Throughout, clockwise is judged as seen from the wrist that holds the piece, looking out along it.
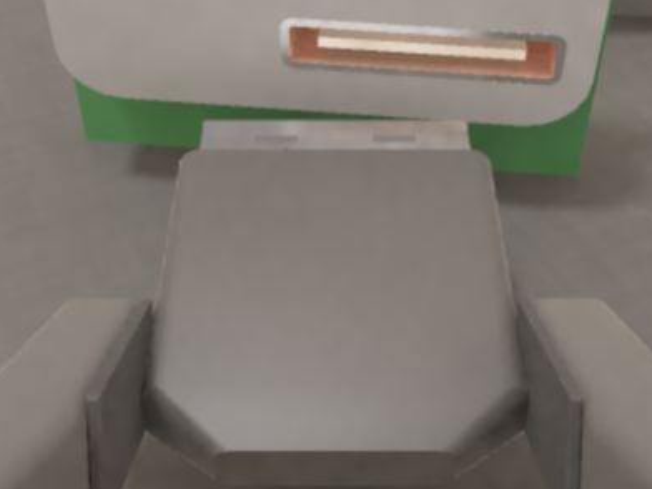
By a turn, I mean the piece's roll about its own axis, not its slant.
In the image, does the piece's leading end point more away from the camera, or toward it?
Away
